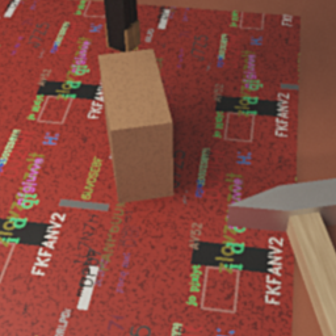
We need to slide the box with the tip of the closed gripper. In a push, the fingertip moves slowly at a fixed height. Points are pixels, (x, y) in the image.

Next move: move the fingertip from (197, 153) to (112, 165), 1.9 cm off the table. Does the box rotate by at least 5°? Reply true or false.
true
